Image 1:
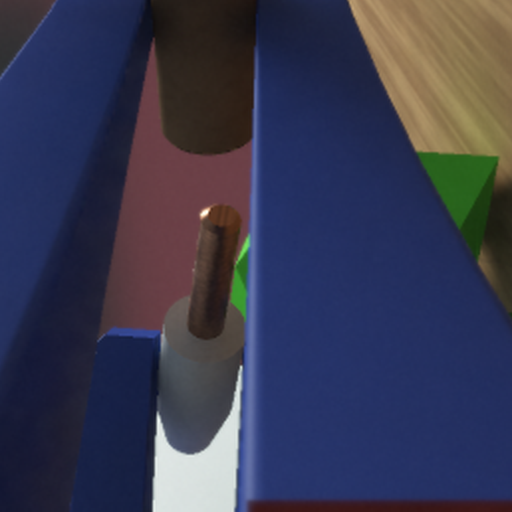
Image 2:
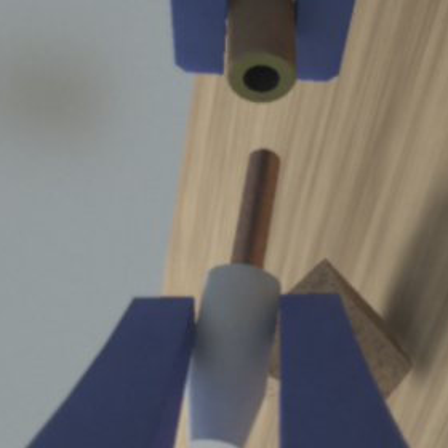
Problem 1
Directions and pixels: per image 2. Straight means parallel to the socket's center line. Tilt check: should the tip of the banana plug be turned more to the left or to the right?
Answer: left
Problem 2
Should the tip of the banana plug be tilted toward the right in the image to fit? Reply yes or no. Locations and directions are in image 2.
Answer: no
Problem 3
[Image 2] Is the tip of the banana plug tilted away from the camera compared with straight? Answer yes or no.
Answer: no
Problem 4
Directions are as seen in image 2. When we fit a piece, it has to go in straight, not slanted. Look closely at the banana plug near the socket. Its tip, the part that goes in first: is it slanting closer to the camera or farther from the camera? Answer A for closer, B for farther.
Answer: A
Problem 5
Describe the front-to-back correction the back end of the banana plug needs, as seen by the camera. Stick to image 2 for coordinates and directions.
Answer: Leaning toward the camera
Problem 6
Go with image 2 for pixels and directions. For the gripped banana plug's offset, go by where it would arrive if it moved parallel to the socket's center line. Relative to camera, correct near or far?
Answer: Near
